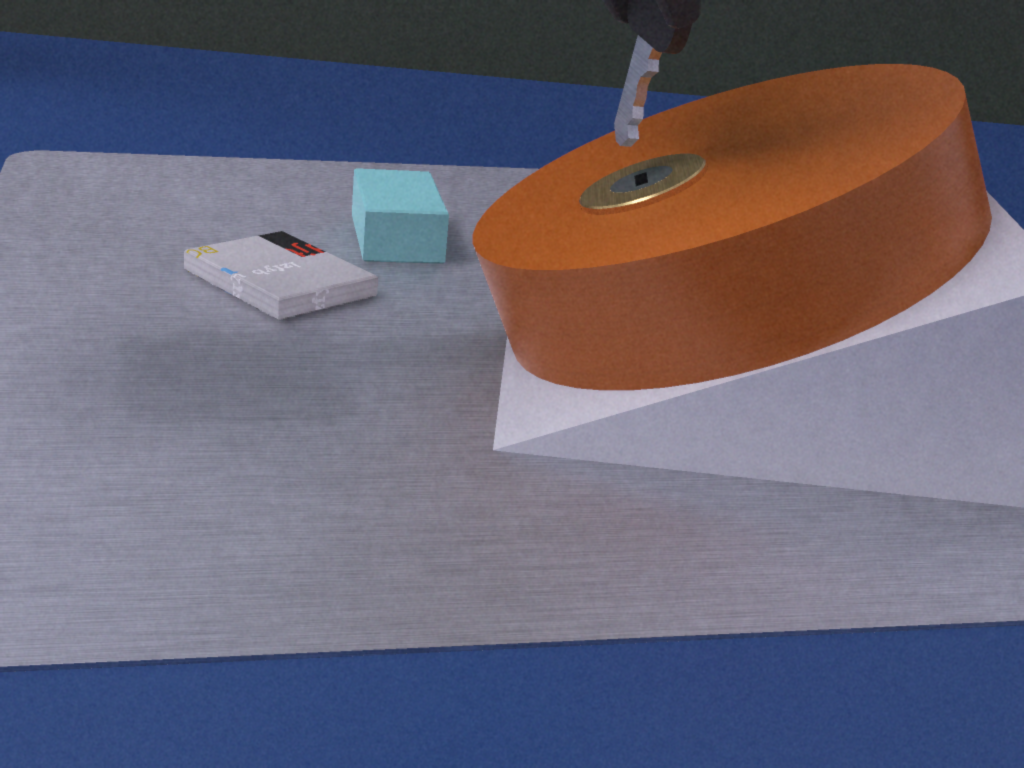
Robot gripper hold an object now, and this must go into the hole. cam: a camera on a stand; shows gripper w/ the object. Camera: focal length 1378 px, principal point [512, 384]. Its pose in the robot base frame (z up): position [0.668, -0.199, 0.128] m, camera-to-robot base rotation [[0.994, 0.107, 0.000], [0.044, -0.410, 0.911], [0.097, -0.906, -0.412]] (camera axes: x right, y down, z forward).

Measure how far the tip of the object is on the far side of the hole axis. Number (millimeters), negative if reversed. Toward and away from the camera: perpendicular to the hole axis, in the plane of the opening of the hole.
+2.9

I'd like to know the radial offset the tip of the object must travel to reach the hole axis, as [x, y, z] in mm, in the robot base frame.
[1.4, -2.8, 0.6]

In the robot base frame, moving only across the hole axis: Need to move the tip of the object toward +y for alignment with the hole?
no

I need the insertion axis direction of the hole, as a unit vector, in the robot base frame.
[0.42, 0.00, -0.91]

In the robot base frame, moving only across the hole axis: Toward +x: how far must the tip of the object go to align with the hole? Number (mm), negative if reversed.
+1.4

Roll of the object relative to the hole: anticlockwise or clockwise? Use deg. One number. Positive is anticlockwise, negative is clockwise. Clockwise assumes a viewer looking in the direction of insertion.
+22

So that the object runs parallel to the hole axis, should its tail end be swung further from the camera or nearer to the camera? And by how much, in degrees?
8 degrees further

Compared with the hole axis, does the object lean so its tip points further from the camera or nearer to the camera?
further

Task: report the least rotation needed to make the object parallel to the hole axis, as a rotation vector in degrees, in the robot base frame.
[-5, -32, -3]
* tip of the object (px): [623, 144]
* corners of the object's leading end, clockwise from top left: [615, 141], [626, 142], [630, 146], [620, 145]
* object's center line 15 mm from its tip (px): [640, 80]
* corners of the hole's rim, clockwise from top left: [634, 176], [646, 172], [648, 182], [635, 186]
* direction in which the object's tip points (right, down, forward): [-0.21, 0.84, 0.50]
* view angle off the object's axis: 71 degrees
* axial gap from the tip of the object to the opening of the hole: 8.2 mm
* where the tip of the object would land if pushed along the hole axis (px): [634, 178]
